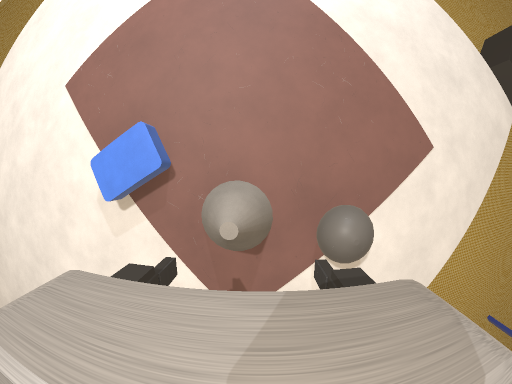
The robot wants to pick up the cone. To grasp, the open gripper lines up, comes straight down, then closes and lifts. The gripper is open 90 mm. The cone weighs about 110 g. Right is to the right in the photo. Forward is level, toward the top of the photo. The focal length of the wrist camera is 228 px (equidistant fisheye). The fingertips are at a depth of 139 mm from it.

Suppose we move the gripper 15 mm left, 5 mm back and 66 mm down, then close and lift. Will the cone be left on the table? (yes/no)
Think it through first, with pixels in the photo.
Open fingertips: (186, 243) and (281, 245)
Their height above the table: 39 mm
Way in: clear.
The fingers overlap it by 13 mm from their tips.
They meet a corner or a slope.
That's too steep for friction to hold.
Answer: yes

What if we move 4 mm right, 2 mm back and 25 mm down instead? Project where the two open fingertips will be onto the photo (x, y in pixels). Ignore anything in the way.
(193, 256) and (312, 257)

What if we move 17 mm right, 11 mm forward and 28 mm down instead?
(208, 240) and (328, 240)

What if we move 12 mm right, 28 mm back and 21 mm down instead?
(203, 289) and (319, 289)

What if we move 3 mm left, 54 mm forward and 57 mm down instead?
(193, 181) and (298, 181)
